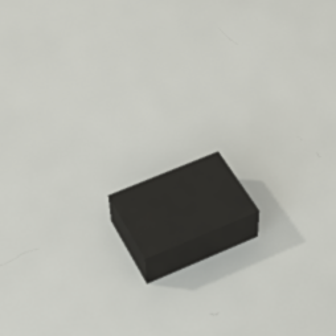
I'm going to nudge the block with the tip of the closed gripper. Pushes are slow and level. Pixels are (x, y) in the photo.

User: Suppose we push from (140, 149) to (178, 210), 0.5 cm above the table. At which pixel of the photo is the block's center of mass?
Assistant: (183, 216)

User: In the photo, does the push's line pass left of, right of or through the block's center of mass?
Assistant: Through it

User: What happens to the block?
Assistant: It slides along with almost no turn.
